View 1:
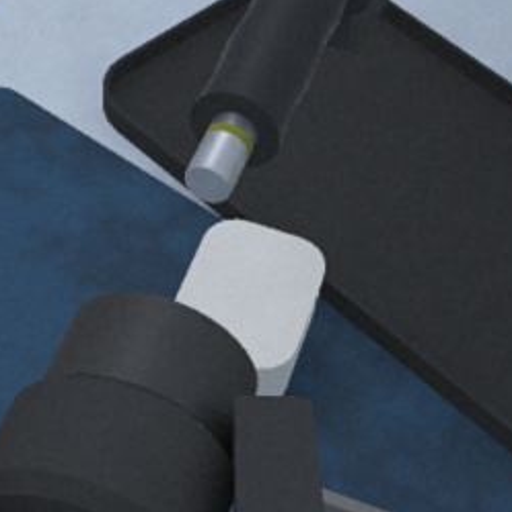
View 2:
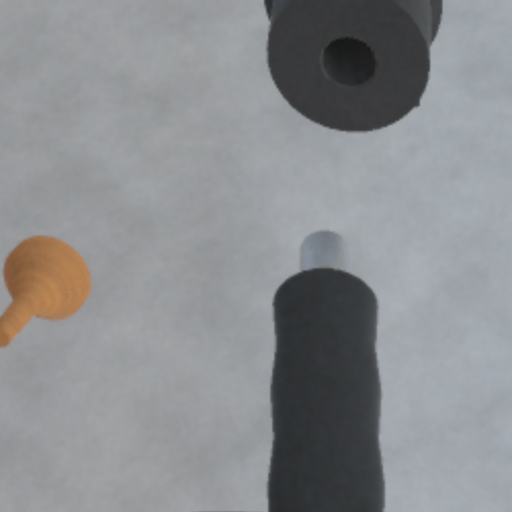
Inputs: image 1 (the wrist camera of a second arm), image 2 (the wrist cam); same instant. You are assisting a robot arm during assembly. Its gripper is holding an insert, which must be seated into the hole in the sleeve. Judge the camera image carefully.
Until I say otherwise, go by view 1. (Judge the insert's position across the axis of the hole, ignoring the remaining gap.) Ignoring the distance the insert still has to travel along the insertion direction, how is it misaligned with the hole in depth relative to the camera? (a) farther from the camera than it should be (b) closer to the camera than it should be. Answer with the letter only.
a

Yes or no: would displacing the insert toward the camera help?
Yes

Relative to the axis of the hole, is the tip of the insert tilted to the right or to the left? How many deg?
2° left

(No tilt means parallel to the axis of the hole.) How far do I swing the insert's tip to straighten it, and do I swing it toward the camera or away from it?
5°, toward the camera

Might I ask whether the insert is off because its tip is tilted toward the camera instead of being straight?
No
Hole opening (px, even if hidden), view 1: (162, 360)
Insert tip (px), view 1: (207, 185)
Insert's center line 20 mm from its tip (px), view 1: (262, 75)
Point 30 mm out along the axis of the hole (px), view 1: (245, 170)
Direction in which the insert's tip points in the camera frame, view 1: [-0.35, 0.82, -0.45]
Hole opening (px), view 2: (348, 63)
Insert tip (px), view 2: (325, 249)
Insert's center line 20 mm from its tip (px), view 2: (326, 377)
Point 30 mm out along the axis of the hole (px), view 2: (335, 236)
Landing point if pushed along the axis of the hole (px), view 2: (338, 91)
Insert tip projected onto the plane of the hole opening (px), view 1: (126, 361)

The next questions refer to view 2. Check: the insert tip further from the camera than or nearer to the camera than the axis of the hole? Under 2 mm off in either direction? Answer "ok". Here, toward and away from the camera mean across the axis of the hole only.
Further

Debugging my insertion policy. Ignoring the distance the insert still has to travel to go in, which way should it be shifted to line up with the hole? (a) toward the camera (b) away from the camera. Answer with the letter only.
a
